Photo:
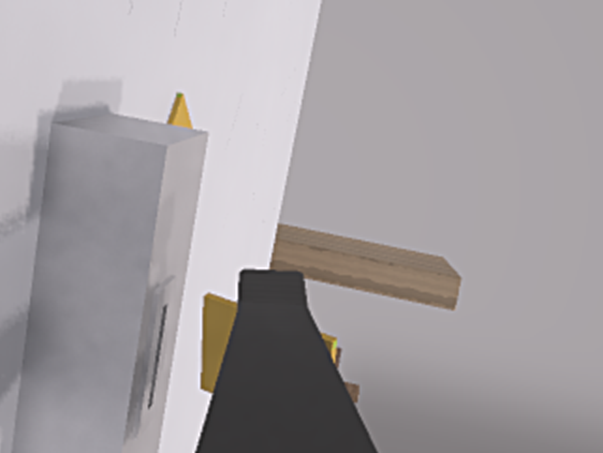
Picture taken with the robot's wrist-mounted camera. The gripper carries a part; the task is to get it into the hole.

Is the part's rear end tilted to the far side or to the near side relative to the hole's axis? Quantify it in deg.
near side, 20°
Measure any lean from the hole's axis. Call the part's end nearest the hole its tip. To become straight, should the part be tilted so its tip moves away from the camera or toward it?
It should be tilted so its tip moves toward the camera.
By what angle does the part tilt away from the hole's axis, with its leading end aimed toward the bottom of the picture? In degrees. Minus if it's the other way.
-8
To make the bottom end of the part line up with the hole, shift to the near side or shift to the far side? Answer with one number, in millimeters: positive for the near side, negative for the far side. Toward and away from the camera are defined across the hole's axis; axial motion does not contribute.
-2.0
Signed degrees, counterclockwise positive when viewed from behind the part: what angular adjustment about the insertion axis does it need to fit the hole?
-11
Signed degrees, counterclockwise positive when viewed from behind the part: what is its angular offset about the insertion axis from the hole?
+11
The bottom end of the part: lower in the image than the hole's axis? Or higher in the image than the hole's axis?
higher
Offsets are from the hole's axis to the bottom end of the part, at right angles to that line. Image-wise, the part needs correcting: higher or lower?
Lower
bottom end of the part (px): (203, 341)
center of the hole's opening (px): (157, 356)
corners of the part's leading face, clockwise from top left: (202, 295), (208, 292), (205, 384), (199, 388)
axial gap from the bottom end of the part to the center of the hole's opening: 9.9 mm
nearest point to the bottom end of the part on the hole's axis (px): (199, 366)
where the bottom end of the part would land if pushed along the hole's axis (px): (162, 331)
